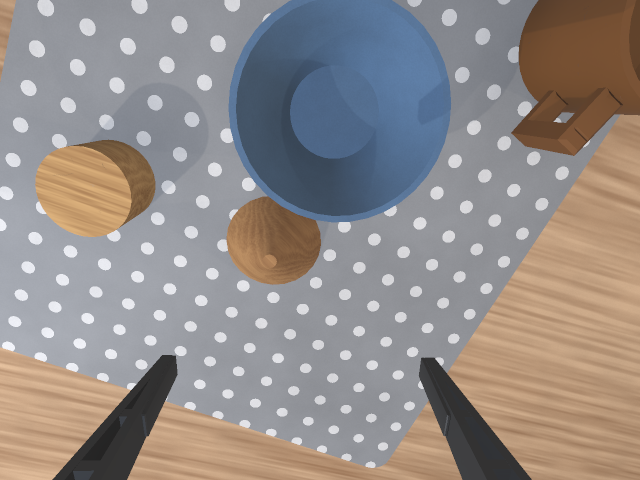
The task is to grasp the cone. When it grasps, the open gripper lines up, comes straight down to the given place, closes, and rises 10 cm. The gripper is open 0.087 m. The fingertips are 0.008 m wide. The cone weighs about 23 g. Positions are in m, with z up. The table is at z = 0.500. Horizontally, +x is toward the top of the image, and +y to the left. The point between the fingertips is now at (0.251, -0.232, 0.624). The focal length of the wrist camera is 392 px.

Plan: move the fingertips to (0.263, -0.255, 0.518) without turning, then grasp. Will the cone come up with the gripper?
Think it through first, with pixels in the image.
Open fingertips: (268, 235) and (411, 238)
Their height above the table: 0.018 m
Way in: a finger hits the cone at (266, 248).
Answer: No
